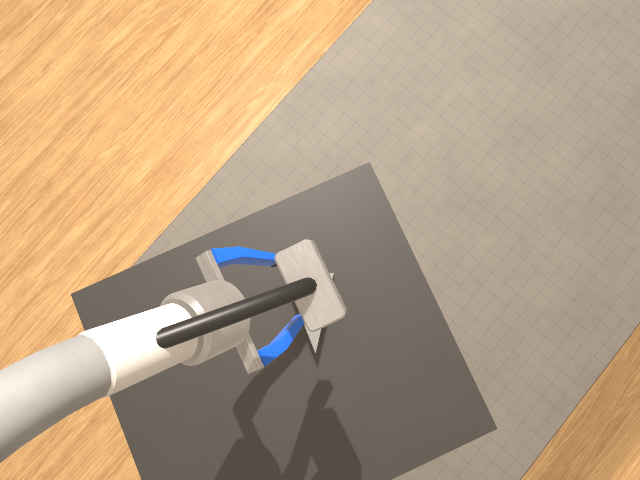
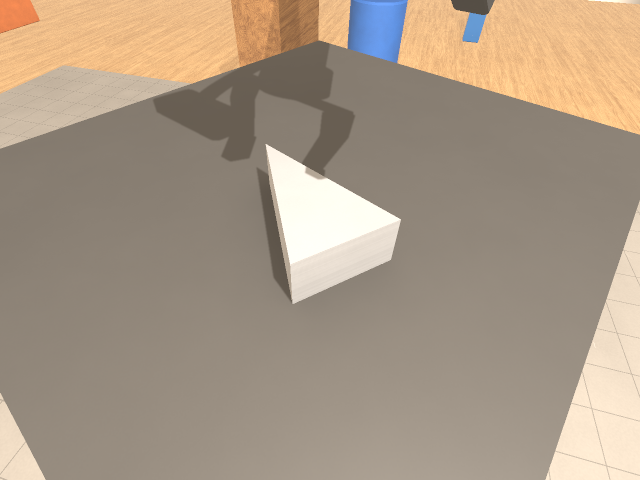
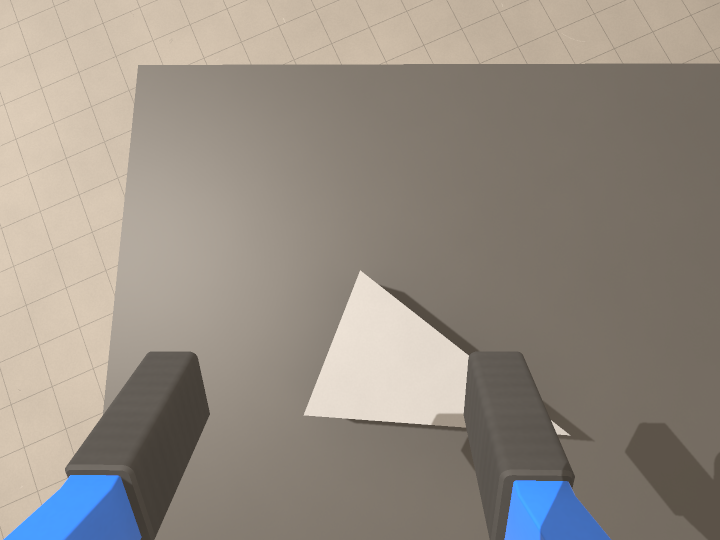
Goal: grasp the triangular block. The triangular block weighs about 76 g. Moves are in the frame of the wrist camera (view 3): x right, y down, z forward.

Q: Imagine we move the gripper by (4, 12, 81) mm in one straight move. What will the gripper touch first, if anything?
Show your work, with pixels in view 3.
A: Path of the gripper's tip: (333, 385) to (356, 366)
Height above the table: 124 mm to 42 mm
Nothing is in the way.
Answer: Nothing

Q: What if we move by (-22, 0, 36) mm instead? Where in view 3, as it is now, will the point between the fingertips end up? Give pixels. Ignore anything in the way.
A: (257, 354)

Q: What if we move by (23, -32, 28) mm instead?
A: (431, 233)

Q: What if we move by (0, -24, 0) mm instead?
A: (333, 261)

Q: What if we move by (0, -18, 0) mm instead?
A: (333, 293)

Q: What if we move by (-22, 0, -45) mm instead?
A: (94, 489)

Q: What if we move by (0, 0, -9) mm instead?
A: (330, 397)
